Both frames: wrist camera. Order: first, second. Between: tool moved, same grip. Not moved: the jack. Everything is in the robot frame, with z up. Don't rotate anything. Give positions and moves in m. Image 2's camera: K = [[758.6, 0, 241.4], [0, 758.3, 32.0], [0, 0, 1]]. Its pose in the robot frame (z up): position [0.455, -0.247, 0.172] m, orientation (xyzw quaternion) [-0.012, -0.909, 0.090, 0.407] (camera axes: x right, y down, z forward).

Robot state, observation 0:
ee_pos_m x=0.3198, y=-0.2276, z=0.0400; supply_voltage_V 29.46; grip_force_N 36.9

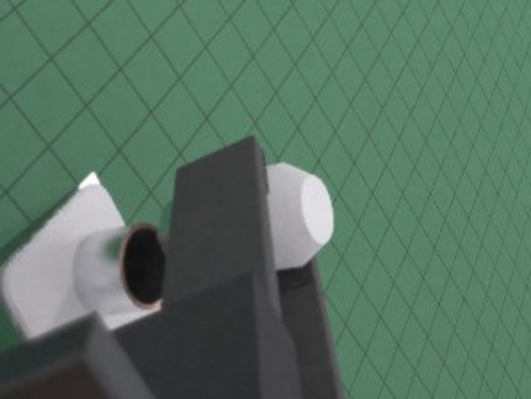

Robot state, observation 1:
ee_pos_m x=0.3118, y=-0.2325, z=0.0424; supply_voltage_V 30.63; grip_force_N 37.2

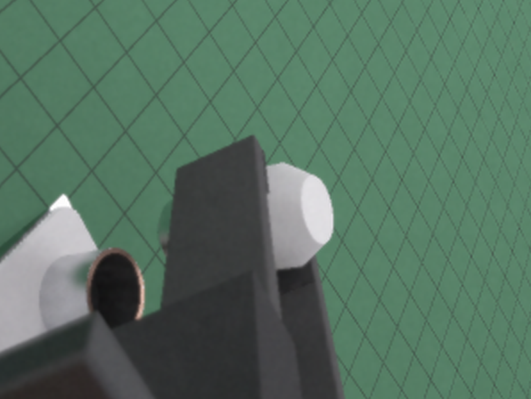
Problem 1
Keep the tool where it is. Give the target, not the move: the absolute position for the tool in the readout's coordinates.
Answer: x=0.3118, y=-0.2325, z=0.0424
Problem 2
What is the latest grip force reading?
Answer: 37.2 N
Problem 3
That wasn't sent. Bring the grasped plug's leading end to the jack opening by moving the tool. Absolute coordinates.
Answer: x=0.3285, y=-0.2215, z=0.0395
